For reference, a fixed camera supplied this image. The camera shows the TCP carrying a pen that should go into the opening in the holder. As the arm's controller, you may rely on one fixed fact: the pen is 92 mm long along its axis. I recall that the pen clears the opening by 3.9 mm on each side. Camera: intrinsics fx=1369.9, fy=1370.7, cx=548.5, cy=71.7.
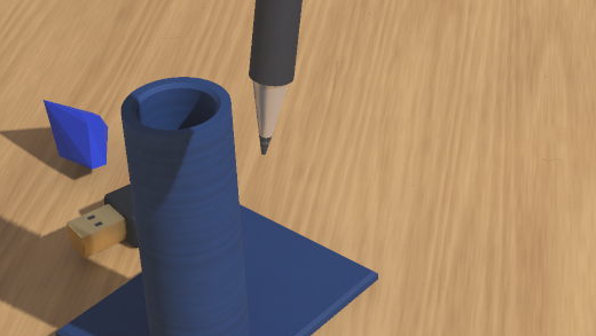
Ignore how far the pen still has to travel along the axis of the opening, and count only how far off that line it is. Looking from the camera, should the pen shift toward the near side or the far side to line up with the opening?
Far side
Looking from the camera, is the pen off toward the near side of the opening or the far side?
Near side
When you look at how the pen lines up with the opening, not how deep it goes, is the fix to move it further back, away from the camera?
Yes
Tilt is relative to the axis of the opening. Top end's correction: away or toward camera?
toward
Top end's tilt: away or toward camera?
away
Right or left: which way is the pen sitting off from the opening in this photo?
right
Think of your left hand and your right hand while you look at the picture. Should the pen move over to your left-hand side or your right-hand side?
It should move over to the left-hand side.
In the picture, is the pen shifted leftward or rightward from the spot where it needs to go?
It's shifted rightward.
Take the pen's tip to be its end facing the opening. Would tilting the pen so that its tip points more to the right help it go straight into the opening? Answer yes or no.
yes
